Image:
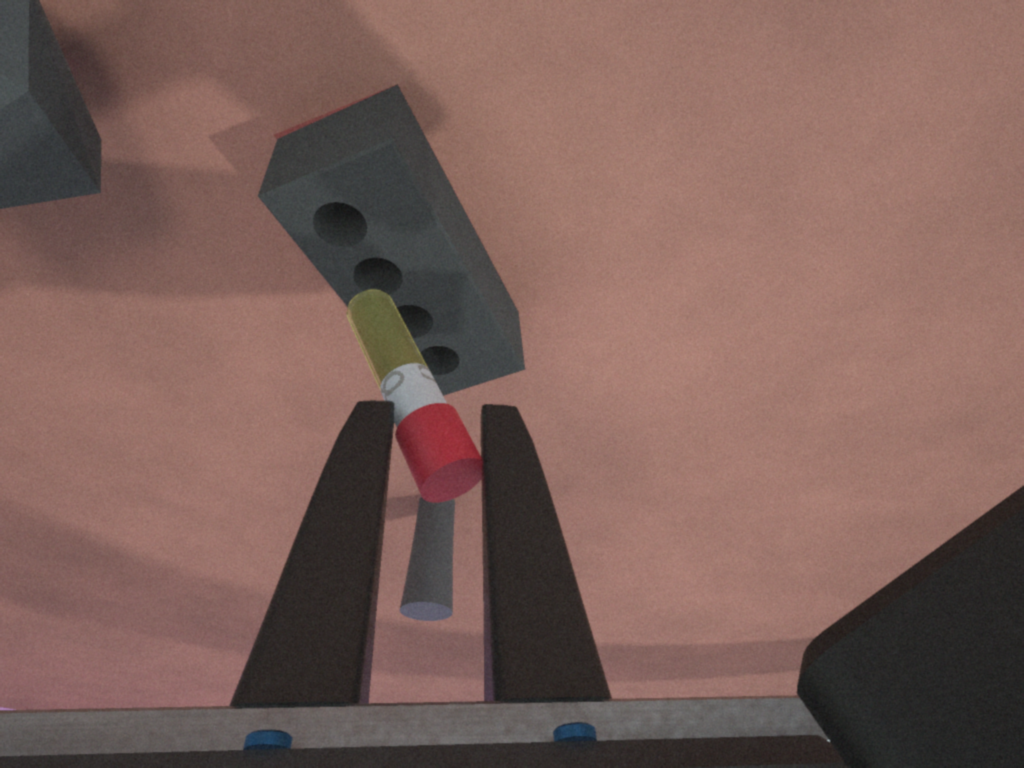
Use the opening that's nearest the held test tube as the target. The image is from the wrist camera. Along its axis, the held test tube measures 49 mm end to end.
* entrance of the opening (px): (377, 277)
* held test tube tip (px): (368, 306)
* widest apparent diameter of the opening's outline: 50 px
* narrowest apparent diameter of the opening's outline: 38 px
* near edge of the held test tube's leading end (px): (370, 289)
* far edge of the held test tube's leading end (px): (367, 322)
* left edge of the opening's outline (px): (352, 273)
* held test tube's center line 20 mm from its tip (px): (399, 369)
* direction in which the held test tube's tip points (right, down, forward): [-0.44, -0.71, 0.56]
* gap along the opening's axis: 12.7 mm
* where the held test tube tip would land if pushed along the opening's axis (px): (372, 270)
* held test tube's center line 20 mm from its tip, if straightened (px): (361, 373)

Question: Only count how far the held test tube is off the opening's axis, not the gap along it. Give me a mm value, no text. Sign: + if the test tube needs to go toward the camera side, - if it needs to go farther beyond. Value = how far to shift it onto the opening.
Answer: -1.8

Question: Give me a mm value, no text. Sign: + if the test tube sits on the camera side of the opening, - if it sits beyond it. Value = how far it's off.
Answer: 1.8

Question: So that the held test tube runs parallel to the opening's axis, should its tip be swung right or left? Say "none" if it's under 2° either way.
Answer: right

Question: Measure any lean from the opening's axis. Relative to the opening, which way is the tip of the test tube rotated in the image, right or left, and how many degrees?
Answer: Left, 22 degrees
